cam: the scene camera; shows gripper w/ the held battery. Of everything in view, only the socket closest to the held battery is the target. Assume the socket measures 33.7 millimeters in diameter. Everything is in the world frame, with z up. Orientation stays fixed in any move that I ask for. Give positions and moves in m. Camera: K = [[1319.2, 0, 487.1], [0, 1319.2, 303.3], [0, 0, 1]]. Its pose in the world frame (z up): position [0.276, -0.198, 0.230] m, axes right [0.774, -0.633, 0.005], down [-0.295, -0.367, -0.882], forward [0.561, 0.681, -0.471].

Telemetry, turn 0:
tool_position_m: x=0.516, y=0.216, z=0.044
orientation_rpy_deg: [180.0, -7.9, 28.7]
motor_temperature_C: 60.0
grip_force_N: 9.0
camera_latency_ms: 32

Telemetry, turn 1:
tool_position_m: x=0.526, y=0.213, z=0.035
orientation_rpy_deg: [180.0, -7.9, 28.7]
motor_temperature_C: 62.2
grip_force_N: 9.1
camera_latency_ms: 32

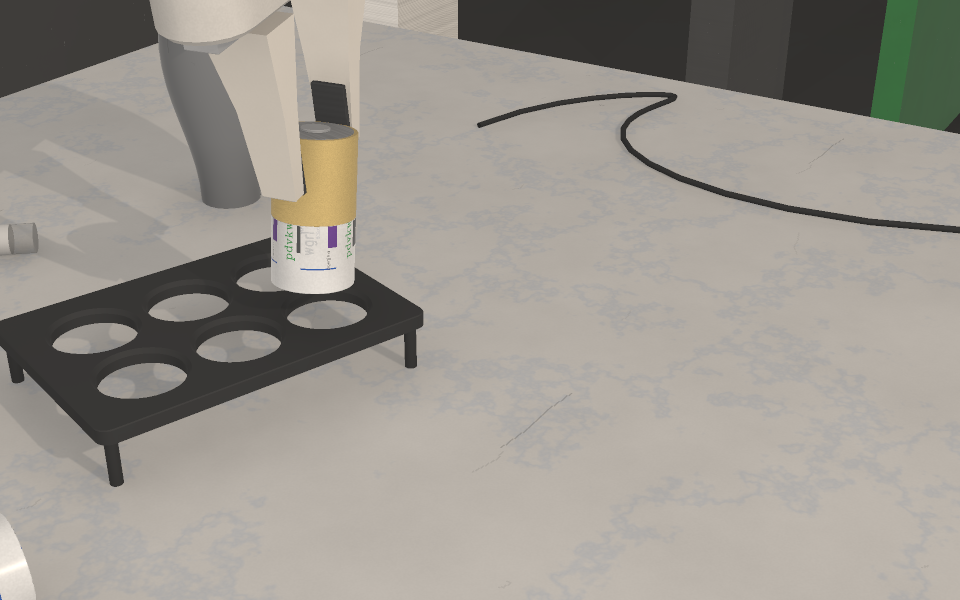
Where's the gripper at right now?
x=0.526, y=0.213, z=0.035
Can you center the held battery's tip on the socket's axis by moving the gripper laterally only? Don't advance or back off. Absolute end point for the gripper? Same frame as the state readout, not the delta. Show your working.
Now at x=0.526, y=0.213, z=0.035
Move by x=0.006, y=0.001, z=0.000
x: 0.526 + 0.006 = 0.532
y: 0.213 + 0.001 = 0.214
z: 0.035 + 0.000 = 0.035
Final answer: x=0.532, y=0.214, z=0.035
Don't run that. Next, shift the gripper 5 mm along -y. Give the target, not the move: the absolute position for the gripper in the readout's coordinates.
x=0.526, y=0.208, z=0.035
